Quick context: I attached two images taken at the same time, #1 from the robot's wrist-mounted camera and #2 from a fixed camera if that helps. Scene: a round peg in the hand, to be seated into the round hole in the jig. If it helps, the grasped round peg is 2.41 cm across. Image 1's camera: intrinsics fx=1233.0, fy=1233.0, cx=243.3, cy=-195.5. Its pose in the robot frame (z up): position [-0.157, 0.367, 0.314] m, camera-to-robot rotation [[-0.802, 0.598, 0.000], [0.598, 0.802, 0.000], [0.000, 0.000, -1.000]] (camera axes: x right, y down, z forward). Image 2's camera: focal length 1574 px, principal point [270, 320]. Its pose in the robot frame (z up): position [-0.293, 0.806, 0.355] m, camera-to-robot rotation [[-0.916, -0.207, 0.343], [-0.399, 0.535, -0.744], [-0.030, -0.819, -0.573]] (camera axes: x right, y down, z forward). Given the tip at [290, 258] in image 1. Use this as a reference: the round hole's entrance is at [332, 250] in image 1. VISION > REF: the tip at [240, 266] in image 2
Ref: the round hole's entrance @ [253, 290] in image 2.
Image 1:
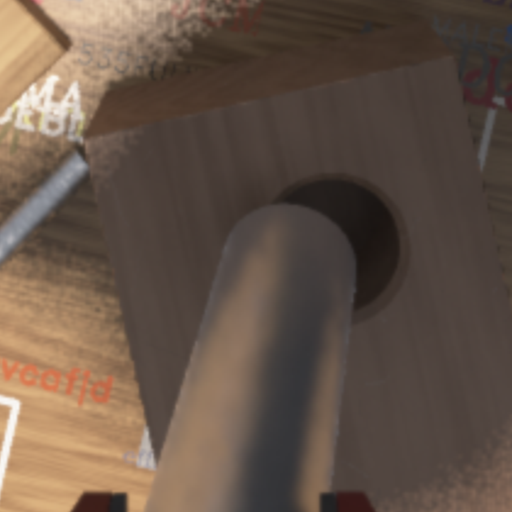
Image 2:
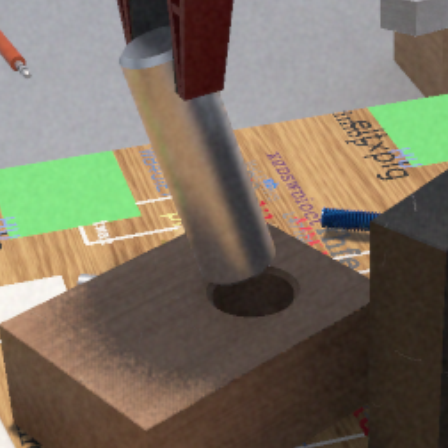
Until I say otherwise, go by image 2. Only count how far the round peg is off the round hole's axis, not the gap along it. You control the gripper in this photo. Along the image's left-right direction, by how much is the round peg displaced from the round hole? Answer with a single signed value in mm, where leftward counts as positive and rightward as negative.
+3.6 mm
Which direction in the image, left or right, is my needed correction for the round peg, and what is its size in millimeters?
Right, 3.6 mm
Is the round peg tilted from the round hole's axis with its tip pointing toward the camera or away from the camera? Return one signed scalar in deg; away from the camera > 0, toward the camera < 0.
-2
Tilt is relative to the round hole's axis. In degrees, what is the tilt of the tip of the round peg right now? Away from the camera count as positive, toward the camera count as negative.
-2°
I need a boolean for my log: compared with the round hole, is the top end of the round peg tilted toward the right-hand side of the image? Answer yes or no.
no
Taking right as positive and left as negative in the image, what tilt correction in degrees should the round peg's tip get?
-15°
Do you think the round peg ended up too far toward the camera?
No
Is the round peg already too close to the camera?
No
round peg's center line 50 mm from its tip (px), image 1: [248, 457]
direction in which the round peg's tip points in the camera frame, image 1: [0.16, -0.22, 0.96]
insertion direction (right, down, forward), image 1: [0.00, 0.00, 1.00]
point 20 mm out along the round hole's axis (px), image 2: [250, 234]
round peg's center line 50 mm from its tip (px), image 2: [188, 126]
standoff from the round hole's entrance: 4.3 mm
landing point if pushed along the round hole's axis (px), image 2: [240, 278]
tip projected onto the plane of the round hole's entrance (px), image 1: [290, 249]
